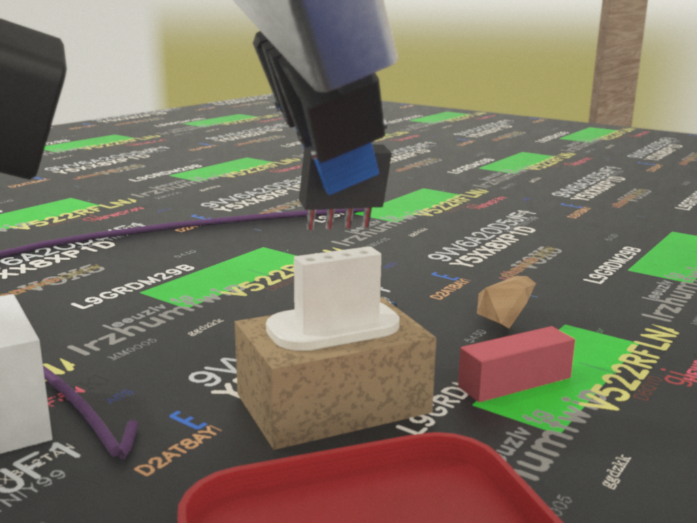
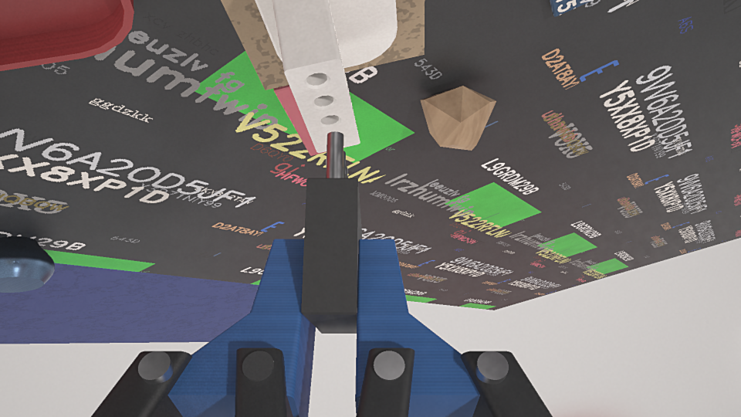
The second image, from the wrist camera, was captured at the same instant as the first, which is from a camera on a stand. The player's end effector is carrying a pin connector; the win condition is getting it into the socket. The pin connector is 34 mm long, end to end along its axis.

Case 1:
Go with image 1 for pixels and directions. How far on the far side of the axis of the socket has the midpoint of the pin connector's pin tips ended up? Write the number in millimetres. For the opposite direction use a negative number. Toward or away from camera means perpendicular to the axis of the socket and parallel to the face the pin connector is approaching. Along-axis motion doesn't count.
0.5
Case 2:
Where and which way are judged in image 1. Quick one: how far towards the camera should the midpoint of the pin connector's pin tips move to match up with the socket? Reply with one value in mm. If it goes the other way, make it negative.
0.5
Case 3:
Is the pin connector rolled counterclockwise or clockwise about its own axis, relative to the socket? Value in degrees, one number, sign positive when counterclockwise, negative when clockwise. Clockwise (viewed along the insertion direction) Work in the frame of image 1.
-5
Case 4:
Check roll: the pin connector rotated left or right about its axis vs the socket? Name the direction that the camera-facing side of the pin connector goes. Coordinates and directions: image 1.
Left
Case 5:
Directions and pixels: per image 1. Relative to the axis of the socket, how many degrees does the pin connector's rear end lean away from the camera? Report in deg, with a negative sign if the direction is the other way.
-10
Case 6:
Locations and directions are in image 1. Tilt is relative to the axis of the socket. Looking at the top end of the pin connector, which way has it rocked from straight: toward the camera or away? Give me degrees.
Toward the camera, 10°
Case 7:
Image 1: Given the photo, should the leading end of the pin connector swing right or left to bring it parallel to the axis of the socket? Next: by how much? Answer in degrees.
Right, 6°
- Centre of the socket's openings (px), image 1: (338, 255)
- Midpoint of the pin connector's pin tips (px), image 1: (338, 227)
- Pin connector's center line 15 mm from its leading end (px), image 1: (342, 193)
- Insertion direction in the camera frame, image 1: [-0.01, 0.94, 0.33]
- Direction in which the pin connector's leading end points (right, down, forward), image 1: [-0.13, 0.87, 0.48]
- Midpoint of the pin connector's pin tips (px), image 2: (339, 160)
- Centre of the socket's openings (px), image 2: (327, 112)
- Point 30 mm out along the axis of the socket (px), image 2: (352, 241)
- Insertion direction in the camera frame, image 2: [-0.20, -0.92, 0.34]
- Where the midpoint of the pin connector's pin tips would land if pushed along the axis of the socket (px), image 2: (329, 112)
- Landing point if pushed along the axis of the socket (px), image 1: (337, 255)
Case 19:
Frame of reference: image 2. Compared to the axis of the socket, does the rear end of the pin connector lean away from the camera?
Yes
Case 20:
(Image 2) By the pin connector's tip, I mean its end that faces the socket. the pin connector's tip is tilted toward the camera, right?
yes
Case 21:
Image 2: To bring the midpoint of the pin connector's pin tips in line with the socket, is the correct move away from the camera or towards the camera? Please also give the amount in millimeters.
Towards, 0.1 mm
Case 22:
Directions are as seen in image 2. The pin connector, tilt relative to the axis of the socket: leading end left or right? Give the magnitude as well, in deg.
Right, 12°
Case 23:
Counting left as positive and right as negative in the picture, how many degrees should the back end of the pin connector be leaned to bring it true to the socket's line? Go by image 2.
-12°
